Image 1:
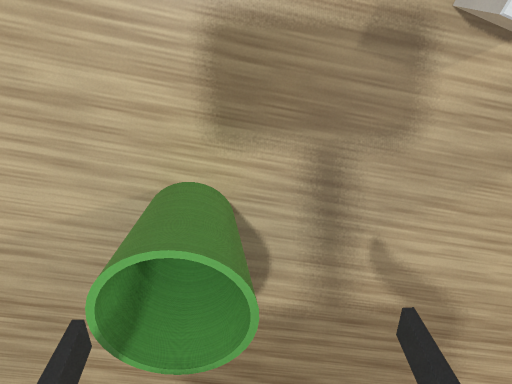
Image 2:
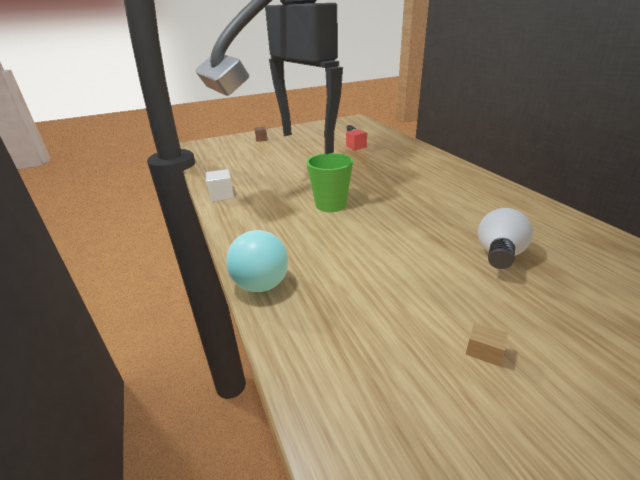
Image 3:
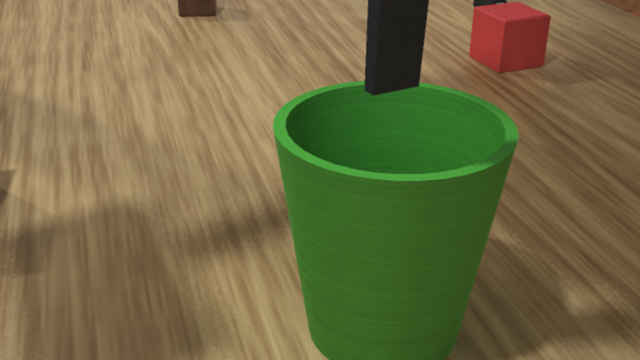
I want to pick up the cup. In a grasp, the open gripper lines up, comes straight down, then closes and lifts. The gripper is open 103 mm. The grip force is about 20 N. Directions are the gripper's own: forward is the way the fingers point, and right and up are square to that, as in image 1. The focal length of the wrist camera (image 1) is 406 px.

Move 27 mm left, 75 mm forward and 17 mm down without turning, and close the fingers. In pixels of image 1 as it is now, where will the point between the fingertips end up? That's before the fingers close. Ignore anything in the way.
(191, 238)

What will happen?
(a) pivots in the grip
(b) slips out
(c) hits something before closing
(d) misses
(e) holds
e
